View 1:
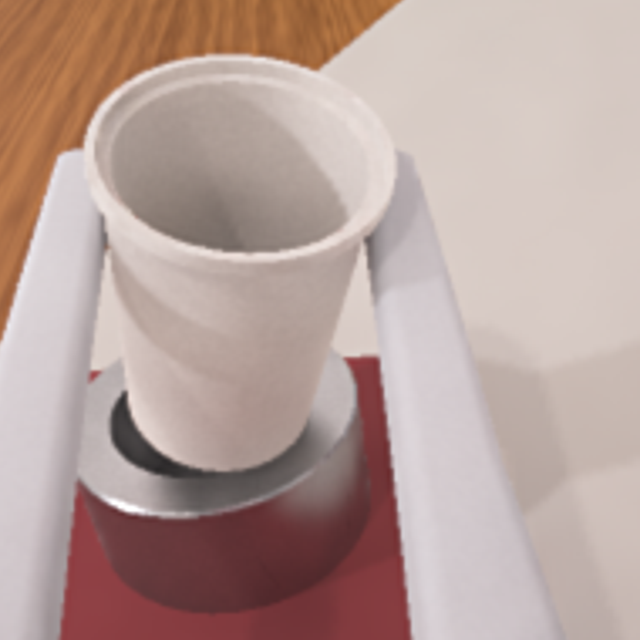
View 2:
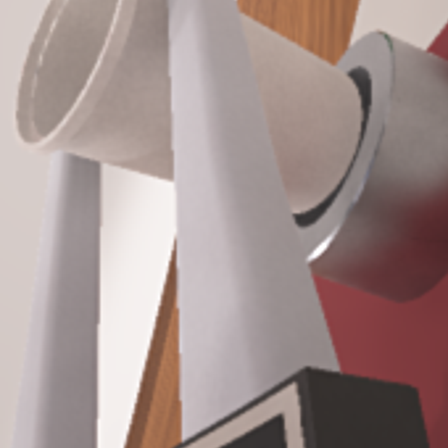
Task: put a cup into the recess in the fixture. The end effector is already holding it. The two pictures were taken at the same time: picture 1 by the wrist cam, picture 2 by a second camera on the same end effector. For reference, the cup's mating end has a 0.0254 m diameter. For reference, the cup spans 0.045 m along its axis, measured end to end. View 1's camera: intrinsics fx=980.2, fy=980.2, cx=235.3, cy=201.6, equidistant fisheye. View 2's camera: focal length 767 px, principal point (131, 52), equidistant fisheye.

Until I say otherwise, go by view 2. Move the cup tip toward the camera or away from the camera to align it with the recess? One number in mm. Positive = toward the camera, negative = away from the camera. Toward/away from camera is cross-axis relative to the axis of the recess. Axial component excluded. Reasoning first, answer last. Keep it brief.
View 2: tip at (306, 139), recess at (329, 146)
View 1: tip at (220, 392), recess at (208, 407)
Let g be the gap along the axis, d the offset away from view 2's camera, and s the offset downward in view 2
s ≈ 0.4 mm
In view 2 it looks 4.0 mm out along the axis: 0.95 g + 0.3 d = 4.0
In view 1 it looks 2.1 mm across the axis (right is positive): -0.45 d - 0.89 s = 2.1
Solving: g = 5.9 mm, d = -5.5 mm
So: -5.5
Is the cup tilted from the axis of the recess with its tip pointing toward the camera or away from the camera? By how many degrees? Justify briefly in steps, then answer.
If it were straight, the cup would be seen about 74° from end-on
It's seen about 53° from end-on
Its rear end leans 74 - 53 = 21° toward the camera, so its tip points away from the camera
So: 21° away
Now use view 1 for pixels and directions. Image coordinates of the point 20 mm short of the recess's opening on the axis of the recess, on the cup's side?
(179, 294)
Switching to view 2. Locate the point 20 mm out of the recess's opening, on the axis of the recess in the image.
(224, 104)
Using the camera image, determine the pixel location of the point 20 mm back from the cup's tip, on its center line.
(209, 99)
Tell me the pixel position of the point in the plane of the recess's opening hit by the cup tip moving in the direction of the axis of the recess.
(338, 152)
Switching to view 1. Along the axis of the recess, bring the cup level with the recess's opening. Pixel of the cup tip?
(227, 424)
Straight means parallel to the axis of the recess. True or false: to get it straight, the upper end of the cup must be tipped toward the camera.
False
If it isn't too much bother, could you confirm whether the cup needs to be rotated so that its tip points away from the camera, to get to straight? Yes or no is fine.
No
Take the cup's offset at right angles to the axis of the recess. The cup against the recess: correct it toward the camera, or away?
away
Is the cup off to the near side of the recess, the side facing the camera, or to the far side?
near
